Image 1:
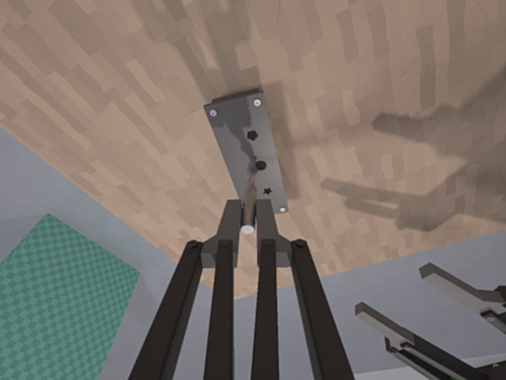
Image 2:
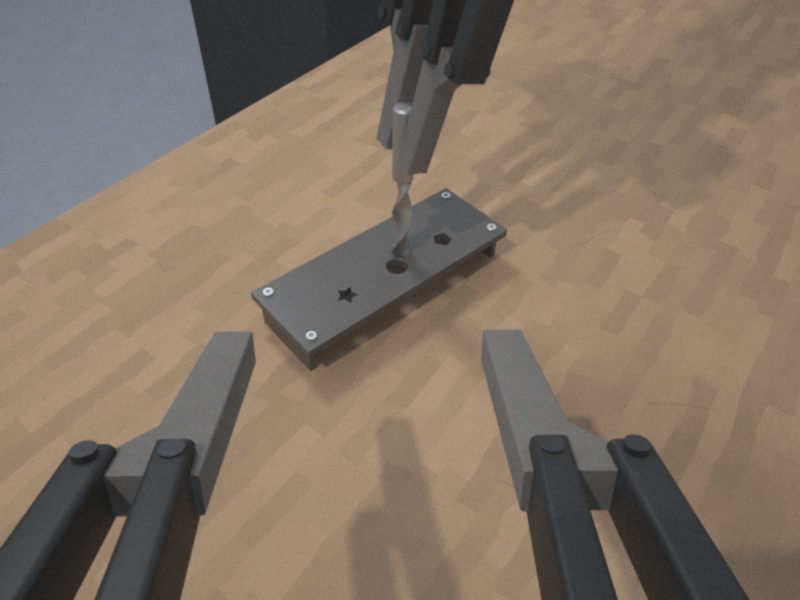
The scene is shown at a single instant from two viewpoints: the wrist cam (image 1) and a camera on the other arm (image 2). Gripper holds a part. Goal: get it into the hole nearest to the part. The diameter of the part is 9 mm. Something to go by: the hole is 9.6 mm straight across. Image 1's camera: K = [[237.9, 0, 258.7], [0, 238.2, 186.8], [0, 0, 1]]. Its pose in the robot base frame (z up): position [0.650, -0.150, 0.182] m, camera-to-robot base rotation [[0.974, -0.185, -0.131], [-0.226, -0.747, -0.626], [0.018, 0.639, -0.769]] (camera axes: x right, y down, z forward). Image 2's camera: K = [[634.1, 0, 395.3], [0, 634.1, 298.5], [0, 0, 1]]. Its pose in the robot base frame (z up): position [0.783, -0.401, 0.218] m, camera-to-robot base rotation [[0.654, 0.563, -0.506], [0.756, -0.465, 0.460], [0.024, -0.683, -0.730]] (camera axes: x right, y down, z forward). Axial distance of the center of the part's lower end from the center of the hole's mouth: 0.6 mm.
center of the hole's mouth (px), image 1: (260, 165)
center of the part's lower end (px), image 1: (253, 160)
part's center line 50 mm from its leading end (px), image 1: (249, 202)
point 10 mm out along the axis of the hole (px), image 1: (260, 173)
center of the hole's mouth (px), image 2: (396, 265)
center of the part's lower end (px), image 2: (400, 253)
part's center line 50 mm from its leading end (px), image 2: (403, 159)
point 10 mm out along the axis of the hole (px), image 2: (397, 249)
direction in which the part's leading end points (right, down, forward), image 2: [-0.01, 0.72, 0.70]
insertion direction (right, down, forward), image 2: [-0.02, 0.68, 0.73]
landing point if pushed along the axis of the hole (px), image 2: (400, 254)
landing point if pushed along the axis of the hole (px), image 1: (253, 160)
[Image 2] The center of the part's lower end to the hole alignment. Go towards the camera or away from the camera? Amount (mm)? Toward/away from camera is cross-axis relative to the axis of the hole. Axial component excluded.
towards, 8.0 mm
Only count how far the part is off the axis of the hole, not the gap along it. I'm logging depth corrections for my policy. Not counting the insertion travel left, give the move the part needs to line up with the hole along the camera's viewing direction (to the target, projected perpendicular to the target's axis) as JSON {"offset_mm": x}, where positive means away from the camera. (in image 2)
{"offset_mm": -8.0}
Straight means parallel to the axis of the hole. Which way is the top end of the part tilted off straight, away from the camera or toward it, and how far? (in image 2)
Away from the camera, 3 degrees
